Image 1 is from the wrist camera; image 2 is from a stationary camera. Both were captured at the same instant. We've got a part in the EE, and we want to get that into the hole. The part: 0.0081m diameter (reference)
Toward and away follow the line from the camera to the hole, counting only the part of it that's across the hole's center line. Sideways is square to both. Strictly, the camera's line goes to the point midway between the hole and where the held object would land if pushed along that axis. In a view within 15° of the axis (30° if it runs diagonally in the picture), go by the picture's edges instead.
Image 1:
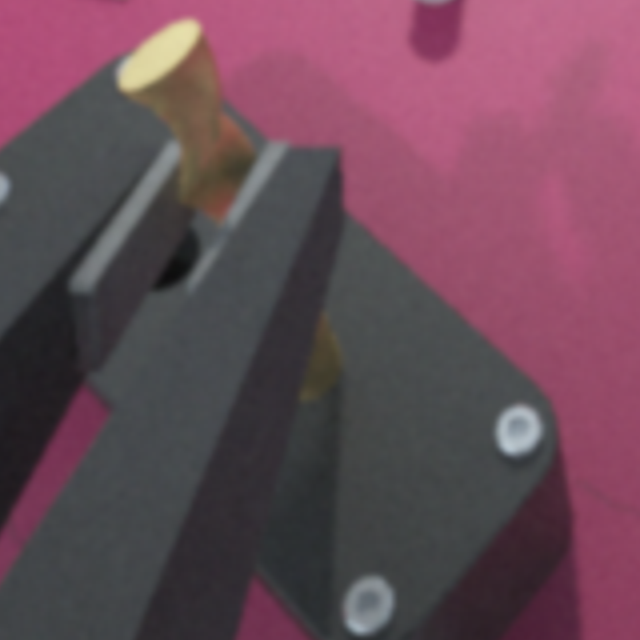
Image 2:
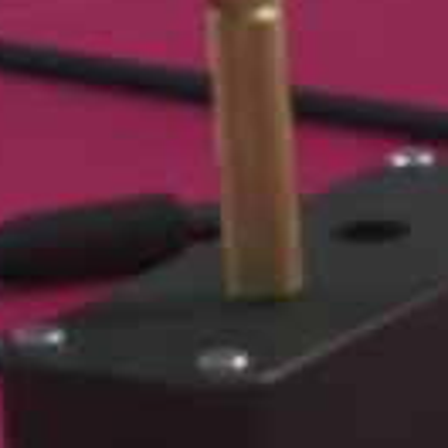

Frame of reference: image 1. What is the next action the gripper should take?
Move the part 8.5 mm to the left and 24.1 mm away from the viewer. Then guide it straight in.
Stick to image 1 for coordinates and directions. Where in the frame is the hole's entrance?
(163, 255)
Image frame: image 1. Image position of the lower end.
(309, 368)
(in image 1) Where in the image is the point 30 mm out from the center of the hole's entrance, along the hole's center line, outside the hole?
(96, 140)
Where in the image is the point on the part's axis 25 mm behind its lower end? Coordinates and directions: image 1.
(268, 281)
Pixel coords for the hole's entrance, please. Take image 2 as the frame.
(370, 231)
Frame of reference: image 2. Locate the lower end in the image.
(265, 294)
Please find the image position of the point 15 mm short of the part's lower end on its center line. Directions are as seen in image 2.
(255, 159)
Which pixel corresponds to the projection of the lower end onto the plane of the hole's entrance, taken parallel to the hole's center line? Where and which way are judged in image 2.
(265, 295)
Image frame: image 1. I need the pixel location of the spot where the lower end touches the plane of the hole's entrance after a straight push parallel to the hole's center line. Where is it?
(310, 369)
